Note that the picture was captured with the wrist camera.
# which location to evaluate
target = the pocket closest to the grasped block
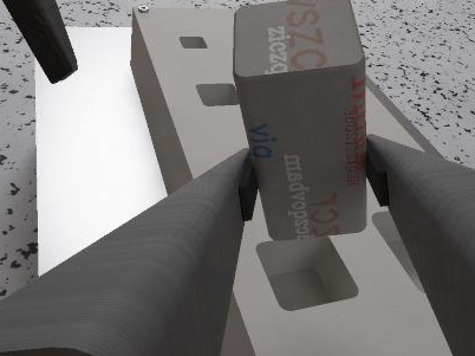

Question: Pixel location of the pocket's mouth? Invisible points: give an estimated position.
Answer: (306, 268)
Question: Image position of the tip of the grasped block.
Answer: (313, 197)
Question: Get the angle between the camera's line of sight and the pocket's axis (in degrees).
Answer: 43.2 deg
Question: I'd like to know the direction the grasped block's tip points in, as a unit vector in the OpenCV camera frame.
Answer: [0.11, 0.73, 0.67]
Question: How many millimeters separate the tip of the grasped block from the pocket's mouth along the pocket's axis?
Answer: 34 mm
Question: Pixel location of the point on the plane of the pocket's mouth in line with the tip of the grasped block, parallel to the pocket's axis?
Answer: (291, 277)
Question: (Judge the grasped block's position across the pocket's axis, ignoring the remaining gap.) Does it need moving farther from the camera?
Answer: Yes.
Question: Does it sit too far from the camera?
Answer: No.
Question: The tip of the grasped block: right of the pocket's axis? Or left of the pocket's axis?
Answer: Left
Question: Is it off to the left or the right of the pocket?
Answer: left
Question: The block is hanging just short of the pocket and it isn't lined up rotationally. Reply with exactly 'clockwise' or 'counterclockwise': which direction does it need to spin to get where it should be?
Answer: counterclockwise
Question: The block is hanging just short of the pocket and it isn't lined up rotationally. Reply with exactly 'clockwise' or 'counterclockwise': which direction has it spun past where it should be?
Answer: clockwise
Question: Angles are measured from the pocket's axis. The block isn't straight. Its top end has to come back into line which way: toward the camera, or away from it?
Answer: away
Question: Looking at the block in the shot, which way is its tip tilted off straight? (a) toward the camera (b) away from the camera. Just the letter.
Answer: b
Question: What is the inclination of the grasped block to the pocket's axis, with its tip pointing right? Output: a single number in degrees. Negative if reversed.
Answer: 13.0
